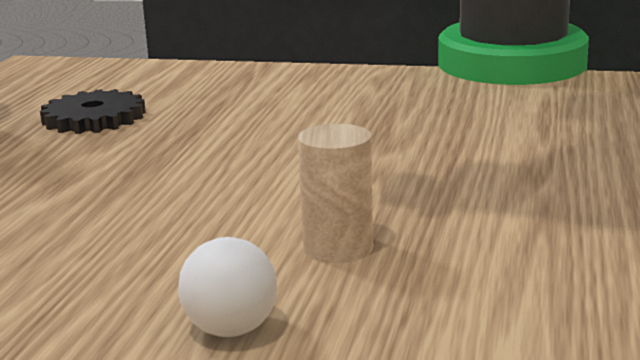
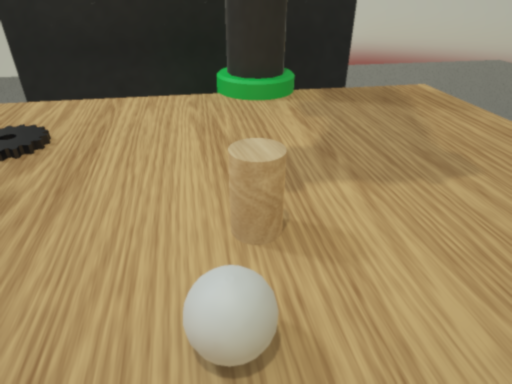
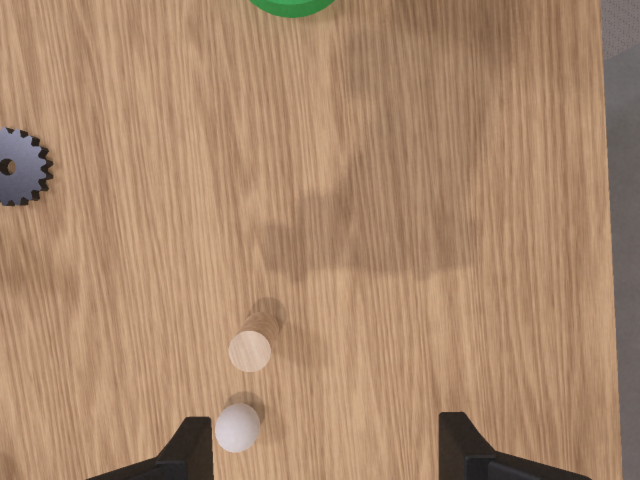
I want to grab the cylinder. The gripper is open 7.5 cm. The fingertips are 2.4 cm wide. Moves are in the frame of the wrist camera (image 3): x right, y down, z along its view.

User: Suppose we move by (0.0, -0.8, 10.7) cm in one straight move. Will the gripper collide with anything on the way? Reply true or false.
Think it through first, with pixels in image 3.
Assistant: Path of the gripper's tip: (325, 452) to (323, 341)
Height above the table: 15.9 cm to 5.1 cm
Nothing is in the way.
Answer: false
